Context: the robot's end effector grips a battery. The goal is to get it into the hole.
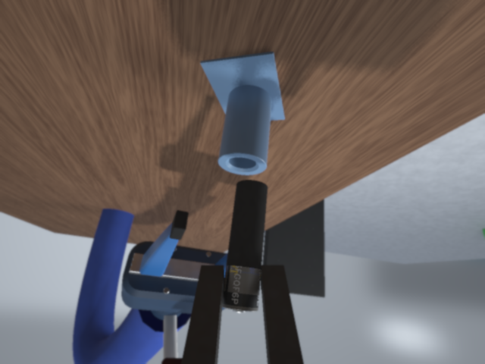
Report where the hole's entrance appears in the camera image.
[242, 165]
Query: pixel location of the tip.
[252, 185]
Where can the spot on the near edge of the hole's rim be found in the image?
[242, 158]
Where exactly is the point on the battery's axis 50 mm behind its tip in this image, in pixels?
[242, 276]
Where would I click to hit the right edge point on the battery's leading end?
[267, 187]
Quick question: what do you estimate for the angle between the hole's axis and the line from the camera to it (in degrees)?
64 degrees
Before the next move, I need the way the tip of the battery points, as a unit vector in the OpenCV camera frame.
[0.11, -0.92, 0.37]
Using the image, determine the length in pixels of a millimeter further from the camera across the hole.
0.6
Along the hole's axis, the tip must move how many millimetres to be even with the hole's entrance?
24.1 mm
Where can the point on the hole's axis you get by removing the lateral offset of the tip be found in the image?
[238, 197]
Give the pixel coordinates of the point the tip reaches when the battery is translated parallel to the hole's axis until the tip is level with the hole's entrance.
[255, 149]
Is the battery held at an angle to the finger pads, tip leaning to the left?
No
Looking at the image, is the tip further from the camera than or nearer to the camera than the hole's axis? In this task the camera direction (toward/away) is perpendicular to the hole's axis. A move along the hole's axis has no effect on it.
Nearer
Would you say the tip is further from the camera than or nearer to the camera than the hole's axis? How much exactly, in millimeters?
Nearer, 24.7 mm
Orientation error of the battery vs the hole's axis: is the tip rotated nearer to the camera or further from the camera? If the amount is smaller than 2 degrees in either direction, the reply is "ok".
ok
